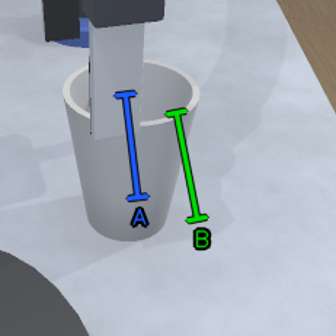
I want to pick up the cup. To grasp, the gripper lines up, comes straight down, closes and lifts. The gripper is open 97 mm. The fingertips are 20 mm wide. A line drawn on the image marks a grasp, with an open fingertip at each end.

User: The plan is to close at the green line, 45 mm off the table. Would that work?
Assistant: No
